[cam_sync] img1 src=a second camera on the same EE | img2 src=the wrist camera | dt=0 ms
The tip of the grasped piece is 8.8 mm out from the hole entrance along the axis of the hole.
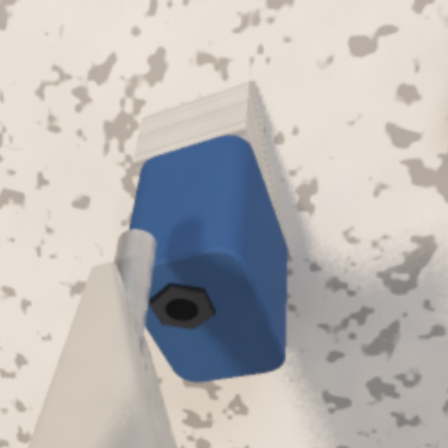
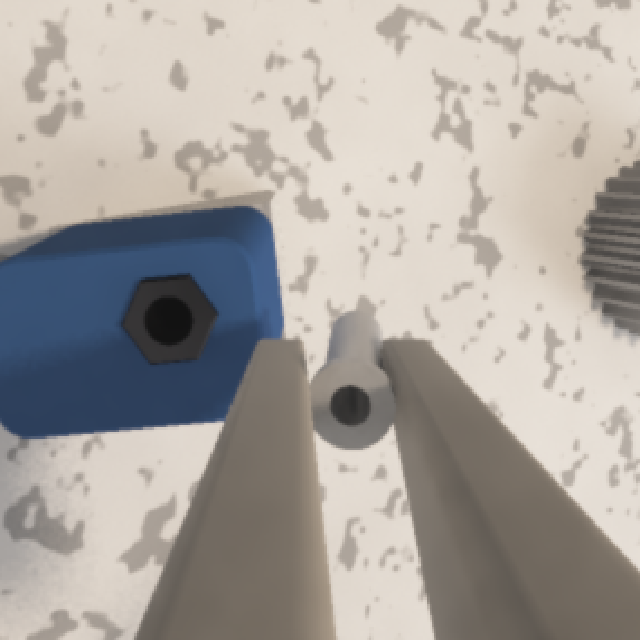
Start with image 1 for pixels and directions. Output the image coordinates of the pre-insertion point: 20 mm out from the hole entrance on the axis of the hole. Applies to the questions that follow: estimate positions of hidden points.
(172, 378)
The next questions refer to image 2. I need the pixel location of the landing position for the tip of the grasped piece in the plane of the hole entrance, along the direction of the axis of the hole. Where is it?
(355, 321)
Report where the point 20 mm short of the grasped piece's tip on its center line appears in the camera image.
(353, 377)
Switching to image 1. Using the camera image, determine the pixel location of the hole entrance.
(181, 310)
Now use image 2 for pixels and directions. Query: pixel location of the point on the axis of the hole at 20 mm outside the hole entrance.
(142, 356)
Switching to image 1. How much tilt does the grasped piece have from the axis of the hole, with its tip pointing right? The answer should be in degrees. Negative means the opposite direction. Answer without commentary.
-1
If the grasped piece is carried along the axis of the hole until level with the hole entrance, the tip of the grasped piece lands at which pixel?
(142, 213)
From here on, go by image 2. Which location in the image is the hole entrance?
(168, 320)
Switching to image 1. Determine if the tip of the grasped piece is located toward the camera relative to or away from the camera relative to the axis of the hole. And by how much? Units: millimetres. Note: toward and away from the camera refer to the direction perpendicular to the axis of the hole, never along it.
27.9 mm toward
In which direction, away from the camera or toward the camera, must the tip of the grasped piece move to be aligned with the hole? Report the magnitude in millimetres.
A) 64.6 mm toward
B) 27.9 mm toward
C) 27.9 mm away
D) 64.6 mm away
C
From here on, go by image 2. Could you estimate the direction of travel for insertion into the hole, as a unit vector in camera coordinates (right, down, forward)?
[0.08, -0.02, 1.00]
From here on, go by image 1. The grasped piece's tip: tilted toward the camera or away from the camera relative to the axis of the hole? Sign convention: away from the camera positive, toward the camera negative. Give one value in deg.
-2
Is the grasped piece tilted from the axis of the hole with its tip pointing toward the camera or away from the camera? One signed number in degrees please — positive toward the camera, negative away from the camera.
2
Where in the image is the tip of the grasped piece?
(137, 243)
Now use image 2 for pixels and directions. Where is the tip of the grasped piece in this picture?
(356, 336)
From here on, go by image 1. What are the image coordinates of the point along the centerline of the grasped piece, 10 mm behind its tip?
(130, 282)
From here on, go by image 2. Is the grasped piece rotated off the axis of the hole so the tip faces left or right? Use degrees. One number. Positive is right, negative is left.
2
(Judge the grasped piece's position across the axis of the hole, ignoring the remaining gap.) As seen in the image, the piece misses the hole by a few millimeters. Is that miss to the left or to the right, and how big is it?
To the right, 28.5 mm
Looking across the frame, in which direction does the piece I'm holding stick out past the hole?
To the right.
